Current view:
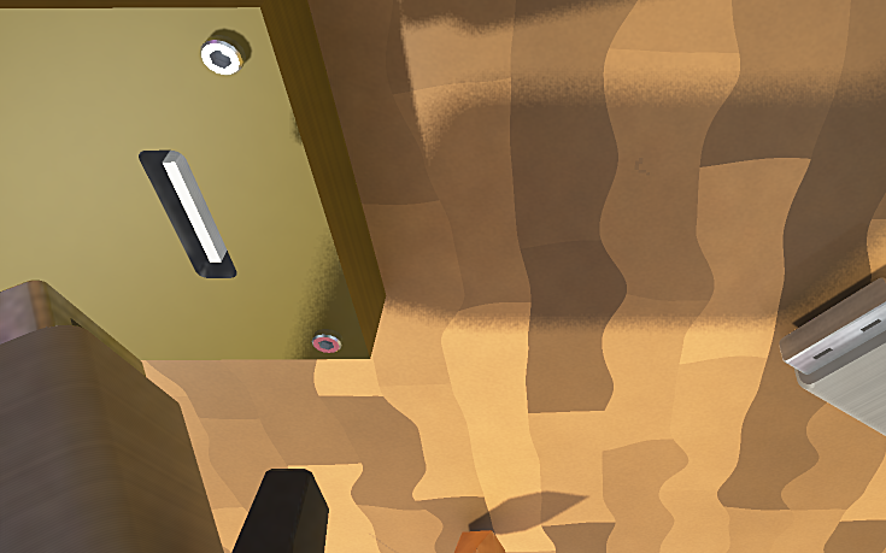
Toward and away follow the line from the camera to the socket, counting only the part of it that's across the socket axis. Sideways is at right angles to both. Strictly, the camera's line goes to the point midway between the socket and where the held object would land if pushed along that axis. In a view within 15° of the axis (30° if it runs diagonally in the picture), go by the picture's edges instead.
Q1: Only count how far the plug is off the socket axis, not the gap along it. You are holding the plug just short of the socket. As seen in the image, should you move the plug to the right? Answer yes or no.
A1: Yes
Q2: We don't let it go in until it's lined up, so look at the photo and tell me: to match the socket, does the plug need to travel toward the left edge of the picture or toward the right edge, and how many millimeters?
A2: Toward the right edge, 4.6 mm
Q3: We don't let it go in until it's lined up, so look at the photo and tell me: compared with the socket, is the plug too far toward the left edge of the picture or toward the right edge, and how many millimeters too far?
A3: Toward the left edge, 4.6 mm
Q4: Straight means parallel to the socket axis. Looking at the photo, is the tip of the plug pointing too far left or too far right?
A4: It's pointing too far left.
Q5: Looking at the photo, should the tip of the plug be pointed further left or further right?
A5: It should be pointed further right.
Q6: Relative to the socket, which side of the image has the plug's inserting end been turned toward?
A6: Left
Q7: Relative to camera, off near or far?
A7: Near
